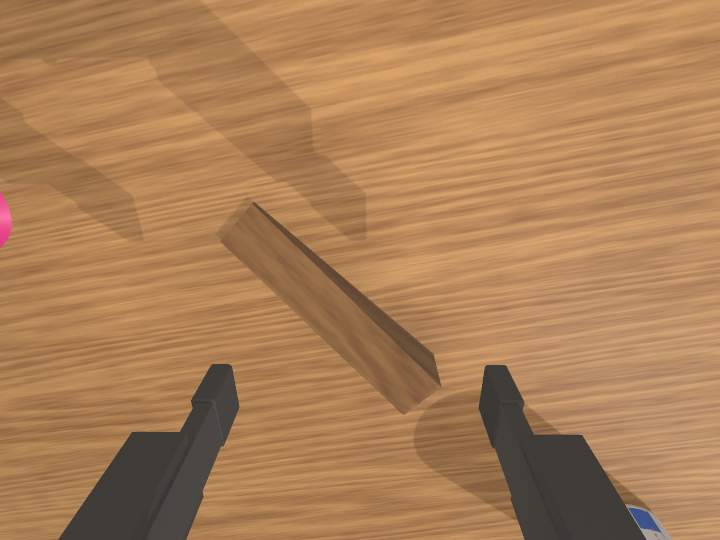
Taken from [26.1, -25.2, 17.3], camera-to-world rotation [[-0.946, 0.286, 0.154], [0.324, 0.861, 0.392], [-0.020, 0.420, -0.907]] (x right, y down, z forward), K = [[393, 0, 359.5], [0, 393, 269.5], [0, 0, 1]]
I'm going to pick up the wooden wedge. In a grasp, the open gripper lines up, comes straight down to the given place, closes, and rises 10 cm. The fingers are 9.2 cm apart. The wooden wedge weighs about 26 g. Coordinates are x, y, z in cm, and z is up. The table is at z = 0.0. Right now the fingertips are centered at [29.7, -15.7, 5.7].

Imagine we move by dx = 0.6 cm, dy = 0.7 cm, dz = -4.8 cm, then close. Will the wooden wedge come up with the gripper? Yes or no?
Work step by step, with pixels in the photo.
Open fingertips: [260, 334] and [446, 334]
Their height above the table: 0.9 cm
Way in: clear.
The fingers overlap it by 1.4 cm from their tips.
Width at the pads: 5.2 cm
Once gripped, the pads press on it head-on.
Weight: about 26 g
Center of mass: [357, 328], 0.6 cm horizontally from the middle of where it's gripped
The pads can hold that.
Answer: Yes

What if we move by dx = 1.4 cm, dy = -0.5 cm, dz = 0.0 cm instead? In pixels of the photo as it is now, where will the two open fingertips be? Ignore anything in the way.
[197, 385] and [441, 386]
